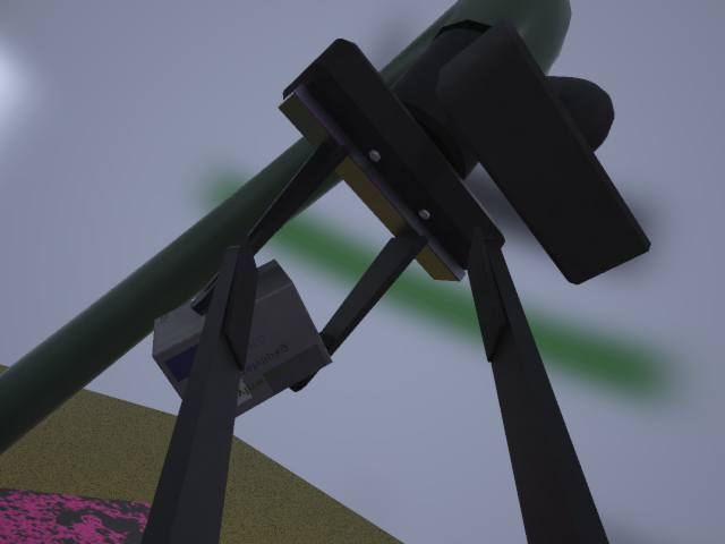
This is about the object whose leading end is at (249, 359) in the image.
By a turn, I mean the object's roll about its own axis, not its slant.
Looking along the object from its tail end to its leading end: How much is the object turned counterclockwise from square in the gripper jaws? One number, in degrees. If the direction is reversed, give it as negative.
19
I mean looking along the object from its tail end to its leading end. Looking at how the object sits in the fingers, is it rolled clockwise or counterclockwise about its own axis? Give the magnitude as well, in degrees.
counterclockwise, 19°
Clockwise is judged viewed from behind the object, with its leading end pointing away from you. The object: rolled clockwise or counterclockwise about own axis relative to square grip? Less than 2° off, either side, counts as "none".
counterclockwise
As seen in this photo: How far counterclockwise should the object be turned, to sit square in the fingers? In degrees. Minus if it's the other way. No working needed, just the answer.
19
